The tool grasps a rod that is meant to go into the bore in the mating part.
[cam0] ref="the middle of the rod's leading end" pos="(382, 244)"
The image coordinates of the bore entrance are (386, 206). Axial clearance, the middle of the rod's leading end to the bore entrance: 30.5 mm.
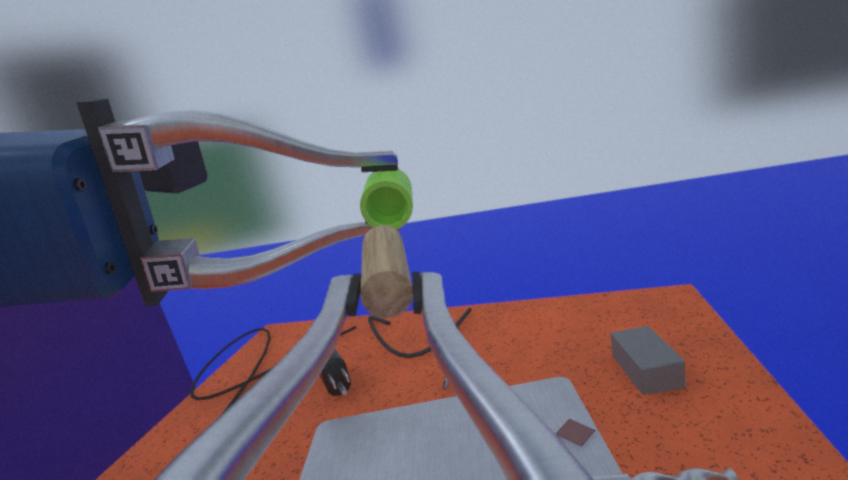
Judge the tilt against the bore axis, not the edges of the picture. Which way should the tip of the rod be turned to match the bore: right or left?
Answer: Right
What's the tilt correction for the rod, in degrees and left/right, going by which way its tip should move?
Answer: 4.1° right
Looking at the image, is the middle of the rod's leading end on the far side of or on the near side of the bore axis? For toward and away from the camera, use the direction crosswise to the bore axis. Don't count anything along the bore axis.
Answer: Far side
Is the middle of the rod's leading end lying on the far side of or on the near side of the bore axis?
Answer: Far side
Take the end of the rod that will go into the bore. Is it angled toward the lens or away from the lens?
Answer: Away from the lens
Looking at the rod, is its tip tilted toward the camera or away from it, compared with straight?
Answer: away
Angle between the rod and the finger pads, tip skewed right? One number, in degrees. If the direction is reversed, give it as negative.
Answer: -4.8
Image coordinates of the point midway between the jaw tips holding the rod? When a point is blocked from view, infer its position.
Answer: (386, 278)
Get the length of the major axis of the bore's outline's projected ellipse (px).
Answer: 40 px
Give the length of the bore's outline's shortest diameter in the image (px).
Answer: 37 px
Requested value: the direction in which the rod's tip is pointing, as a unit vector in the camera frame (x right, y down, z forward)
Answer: [-0.12, -0.35, 0.93]
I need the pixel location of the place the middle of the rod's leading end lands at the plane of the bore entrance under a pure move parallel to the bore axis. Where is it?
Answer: (386, 213)
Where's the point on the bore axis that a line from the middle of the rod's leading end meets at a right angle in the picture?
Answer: (382, 236)
